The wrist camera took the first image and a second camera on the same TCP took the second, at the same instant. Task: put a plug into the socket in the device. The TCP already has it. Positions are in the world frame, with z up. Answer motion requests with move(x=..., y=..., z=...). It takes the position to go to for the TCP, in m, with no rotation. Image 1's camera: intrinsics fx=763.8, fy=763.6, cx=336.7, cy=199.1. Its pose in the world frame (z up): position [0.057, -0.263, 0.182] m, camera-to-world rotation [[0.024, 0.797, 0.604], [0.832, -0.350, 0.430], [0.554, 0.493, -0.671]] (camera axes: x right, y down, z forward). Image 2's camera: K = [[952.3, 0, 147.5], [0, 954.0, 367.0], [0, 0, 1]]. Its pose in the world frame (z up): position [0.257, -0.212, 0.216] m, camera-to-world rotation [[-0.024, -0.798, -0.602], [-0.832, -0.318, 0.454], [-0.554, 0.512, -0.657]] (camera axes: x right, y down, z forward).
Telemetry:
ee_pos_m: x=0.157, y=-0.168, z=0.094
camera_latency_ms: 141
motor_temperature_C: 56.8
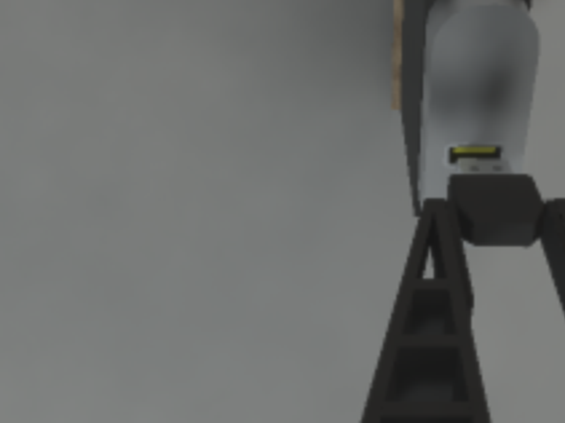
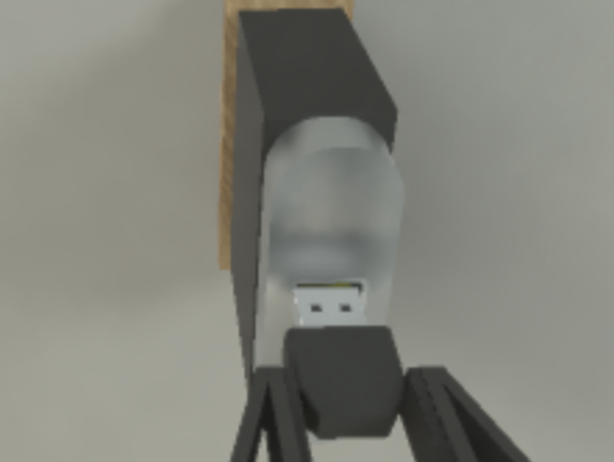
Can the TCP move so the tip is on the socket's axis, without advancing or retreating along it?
move(x=0.155, y=-0.169, z=0.093)
